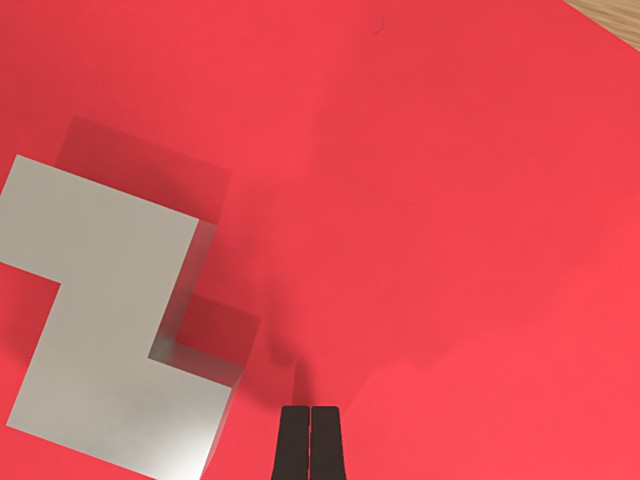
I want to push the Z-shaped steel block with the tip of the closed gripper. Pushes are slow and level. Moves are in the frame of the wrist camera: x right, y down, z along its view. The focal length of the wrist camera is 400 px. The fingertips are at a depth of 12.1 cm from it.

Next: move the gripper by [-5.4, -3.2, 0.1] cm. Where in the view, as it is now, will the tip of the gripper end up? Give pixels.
[133, 319]

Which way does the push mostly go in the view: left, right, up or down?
left

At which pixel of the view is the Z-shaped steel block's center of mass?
[122, 315]

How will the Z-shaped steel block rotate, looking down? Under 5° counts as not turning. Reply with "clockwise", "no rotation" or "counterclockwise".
no rotation
